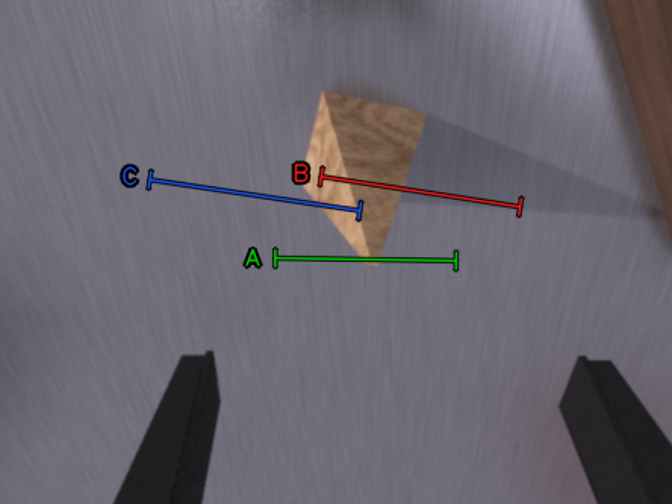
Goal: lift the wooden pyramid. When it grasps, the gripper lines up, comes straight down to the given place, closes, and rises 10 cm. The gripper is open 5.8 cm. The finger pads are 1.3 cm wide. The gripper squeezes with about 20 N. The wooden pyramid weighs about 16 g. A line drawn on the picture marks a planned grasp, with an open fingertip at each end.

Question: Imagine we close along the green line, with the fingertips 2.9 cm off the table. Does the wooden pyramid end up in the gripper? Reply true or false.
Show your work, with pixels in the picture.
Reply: Open fingertips: [275, 258] and [456, 260]
Way in: clear.
Between the pads: nothing. They close 0.7 cm to the side of it.
Answer: false
